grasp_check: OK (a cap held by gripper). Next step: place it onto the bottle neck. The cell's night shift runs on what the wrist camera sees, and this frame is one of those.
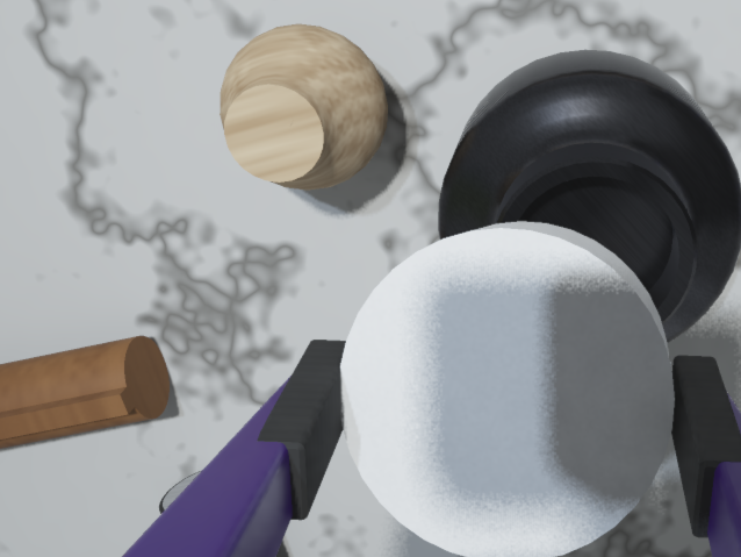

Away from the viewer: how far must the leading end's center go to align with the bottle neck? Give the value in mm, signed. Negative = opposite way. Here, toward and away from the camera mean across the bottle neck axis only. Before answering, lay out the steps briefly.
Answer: Leading end at (523, 365), bottle neck at (593, 258)
Gap along the axis ≈ 34.7 mm
Pushed straight on, it lands at (530, 277)
Its miss has a component of 18.4 px away from the viewer
Scale that way ≈ 5.21 px/mm
Offset = 18.4 / 5.21 = 3.5 mm
So: -3.5

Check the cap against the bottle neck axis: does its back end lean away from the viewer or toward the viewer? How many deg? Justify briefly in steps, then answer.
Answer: Leading end at (523, 365)
20 mm back along its center line: (504, 395)
If it were straight, that would be at (518, 437)
The difference has a component of 38.9 px toward the viewer
At about 6.99 px/mm, that's 38.9 / 6.99 = 5.6 mm
Its back end leans asin(5.6 / 20) = 16° that way, so its leading end points away from the viewer
So: 16° toward

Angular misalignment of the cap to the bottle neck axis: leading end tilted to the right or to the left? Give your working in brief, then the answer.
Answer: Leading end at (523, 365)
20 mm back along its center line: (504, 395)
If it were straight, that would be at (518, 437)
The difference has a component of 12.6 px to the left
At about 7.94 px/mm, that's 12.6 / 7.94 = 1.6 mm
Its back end leans asin(1.6 / 20) = 5° that way, so its leading end points to the right
So: right

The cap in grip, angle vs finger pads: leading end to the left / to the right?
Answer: right
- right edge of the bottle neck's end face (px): (693, 258)
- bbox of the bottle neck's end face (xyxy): [495, 162, 693, 348]
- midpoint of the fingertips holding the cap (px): (511, 379)
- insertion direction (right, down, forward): [0.02, -0.35, 0.94]
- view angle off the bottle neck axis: 21°
